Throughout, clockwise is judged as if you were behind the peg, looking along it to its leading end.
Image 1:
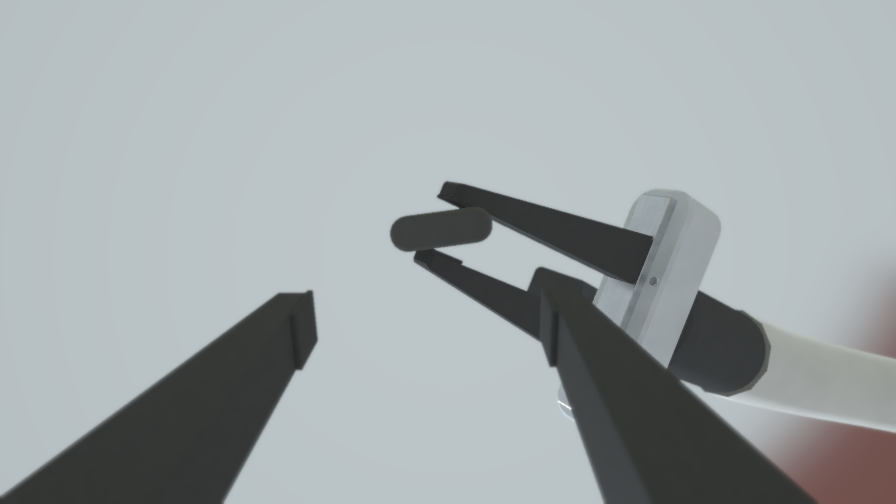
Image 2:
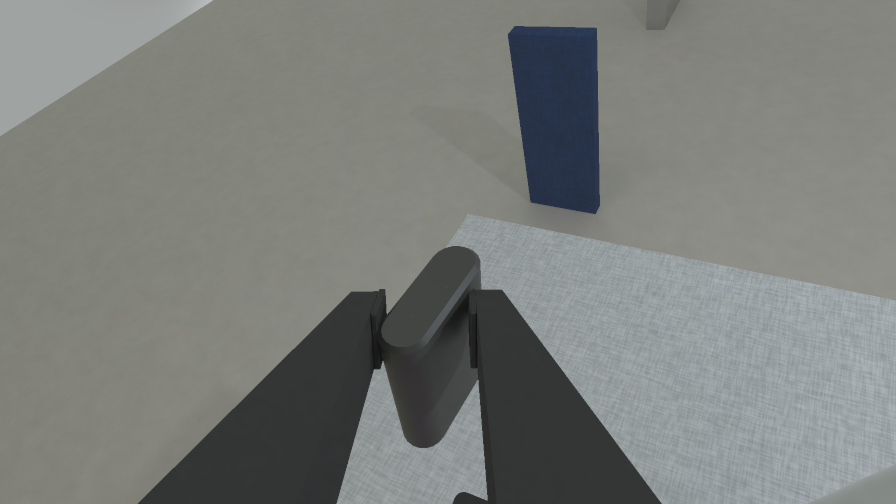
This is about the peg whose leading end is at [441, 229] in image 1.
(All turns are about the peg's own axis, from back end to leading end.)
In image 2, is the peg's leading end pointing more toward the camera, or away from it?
away
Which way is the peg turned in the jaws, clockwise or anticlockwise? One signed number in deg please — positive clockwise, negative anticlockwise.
30
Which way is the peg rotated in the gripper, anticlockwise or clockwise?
clockwise
